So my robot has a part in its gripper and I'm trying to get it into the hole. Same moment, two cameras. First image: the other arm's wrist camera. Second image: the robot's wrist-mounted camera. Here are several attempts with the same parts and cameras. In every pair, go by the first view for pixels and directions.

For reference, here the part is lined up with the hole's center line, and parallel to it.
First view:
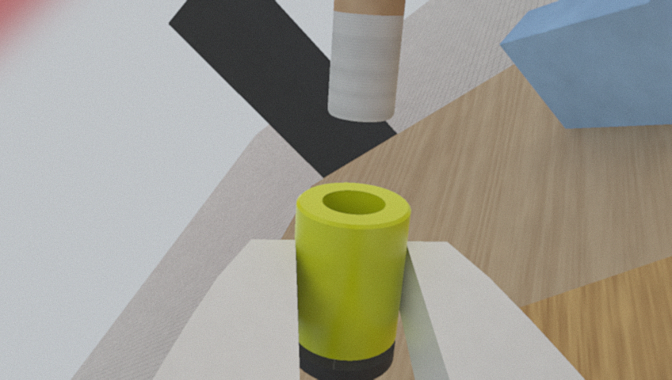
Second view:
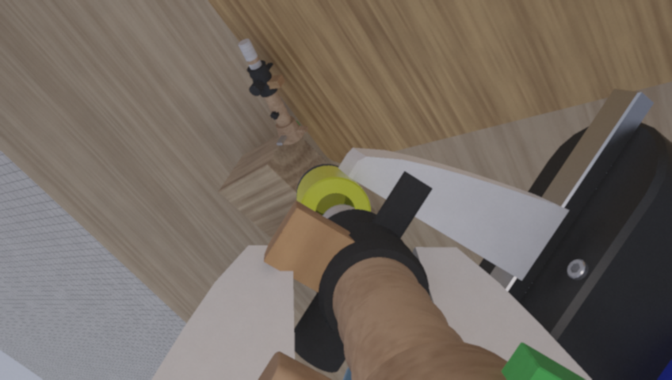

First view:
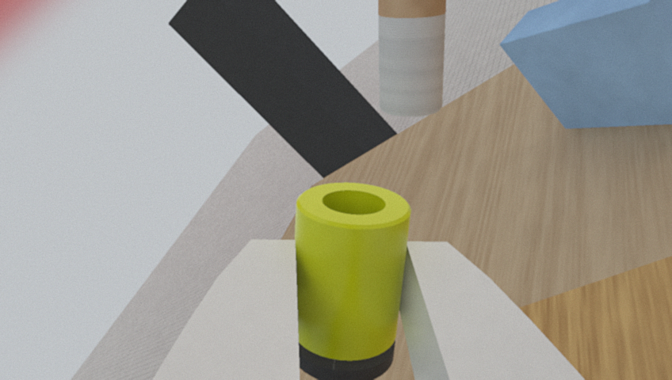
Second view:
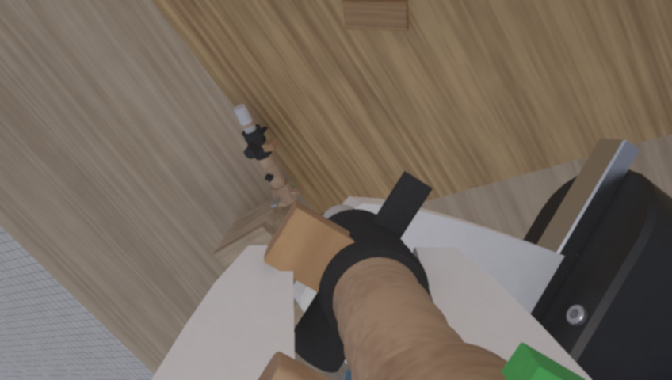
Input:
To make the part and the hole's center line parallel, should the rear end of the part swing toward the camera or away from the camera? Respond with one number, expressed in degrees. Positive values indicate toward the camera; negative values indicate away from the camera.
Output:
-4
